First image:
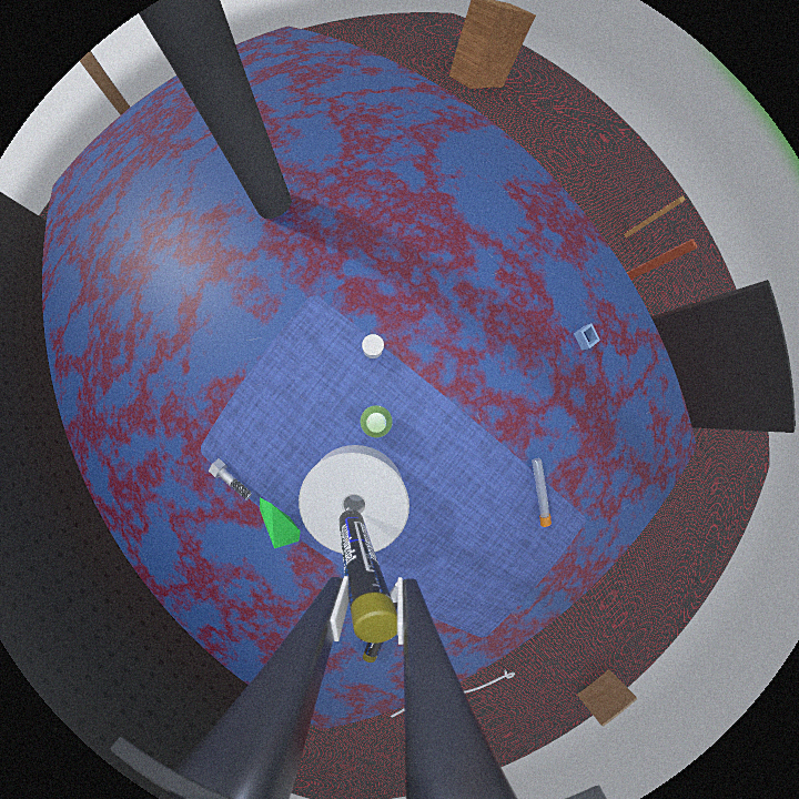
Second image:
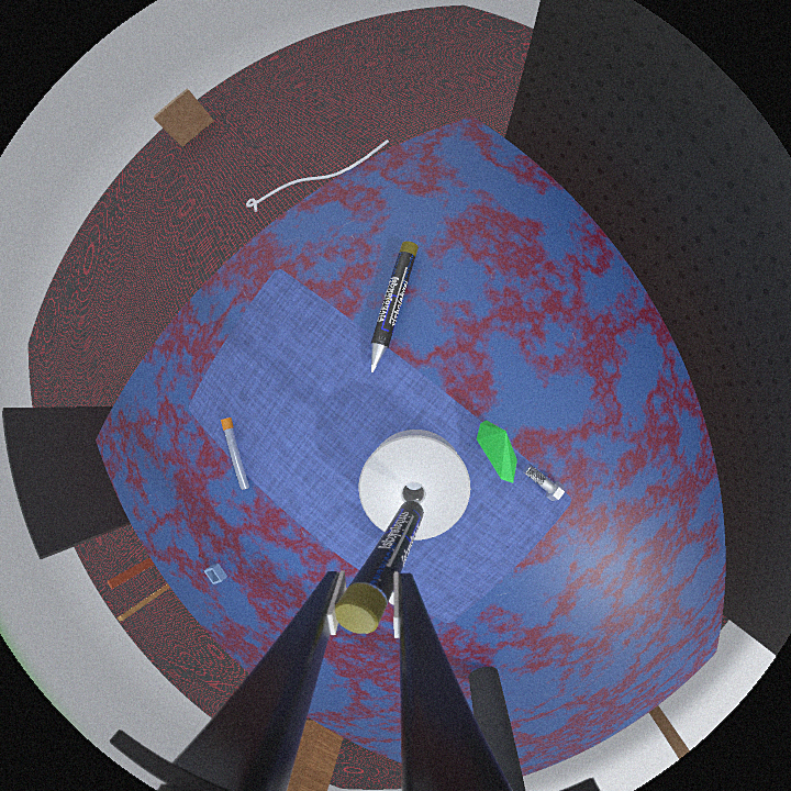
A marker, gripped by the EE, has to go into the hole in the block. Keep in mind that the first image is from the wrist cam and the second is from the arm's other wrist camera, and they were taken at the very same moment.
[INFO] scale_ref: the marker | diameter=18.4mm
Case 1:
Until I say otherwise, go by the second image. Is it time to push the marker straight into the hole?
Not yet. Tilt the marker's back end 9° to the right, pivoting on its leading end. Move the marker 4.1 mm to the left and 1.1 mm nearer to the camera. Then push it straight in.
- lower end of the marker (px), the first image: [348, 508]
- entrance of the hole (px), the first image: [354, 505]
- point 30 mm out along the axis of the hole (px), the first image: [351, 518]
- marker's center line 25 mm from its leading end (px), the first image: [350, 519]
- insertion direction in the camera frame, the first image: [-0.09, 0.02, 1.00]
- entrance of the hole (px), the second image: [413, 493]
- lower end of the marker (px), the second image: [417, 499]
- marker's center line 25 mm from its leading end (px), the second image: [412, 510]
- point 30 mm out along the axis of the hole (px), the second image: [412, 506]
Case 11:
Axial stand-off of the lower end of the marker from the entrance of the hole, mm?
Can't tell exactly at this size: about 0 to 25 mm. A closer look would help.
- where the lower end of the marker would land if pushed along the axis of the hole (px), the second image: [417, 495]
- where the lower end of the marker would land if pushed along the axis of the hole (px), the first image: [349, 504]
